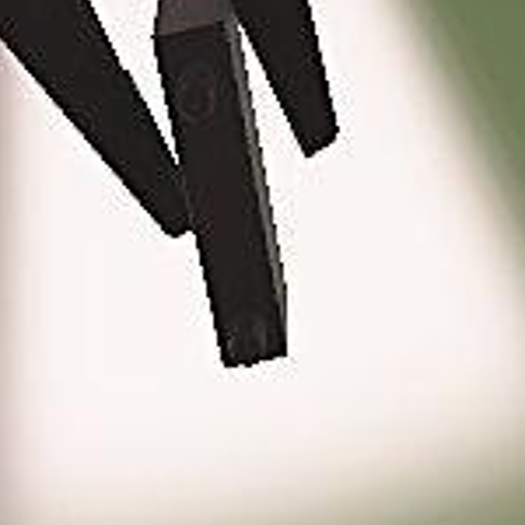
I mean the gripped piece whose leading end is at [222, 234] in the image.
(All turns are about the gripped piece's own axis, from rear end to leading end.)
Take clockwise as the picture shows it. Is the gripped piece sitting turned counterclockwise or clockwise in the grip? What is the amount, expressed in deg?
19° clockwise
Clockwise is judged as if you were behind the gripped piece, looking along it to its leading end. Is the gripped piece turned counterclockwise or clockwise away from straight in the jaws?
counterclockwise
